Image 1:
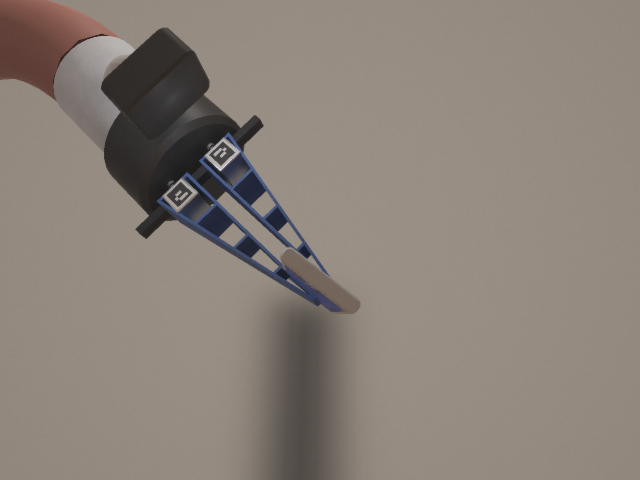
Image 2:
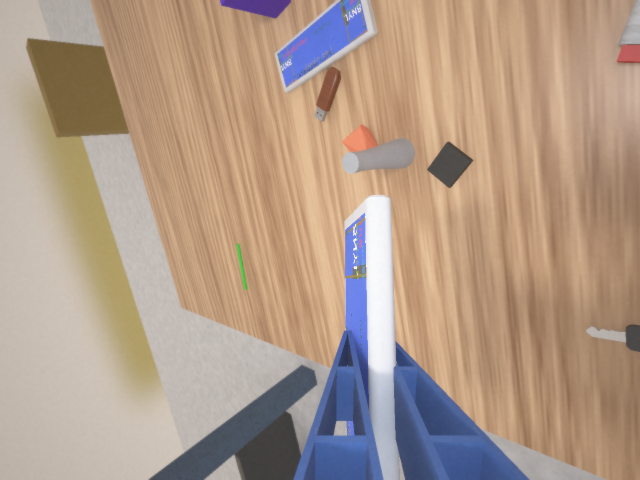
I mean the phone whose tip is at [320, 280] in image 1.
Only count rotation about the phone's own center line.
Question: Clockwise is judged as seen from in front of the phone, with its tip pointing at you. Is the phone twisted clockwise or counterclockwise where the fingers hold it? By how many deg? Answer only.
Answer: 7° counterclockwise
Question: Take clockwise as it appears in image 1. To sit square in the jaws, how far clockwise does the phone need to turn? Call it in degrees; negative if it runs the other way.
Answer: 7
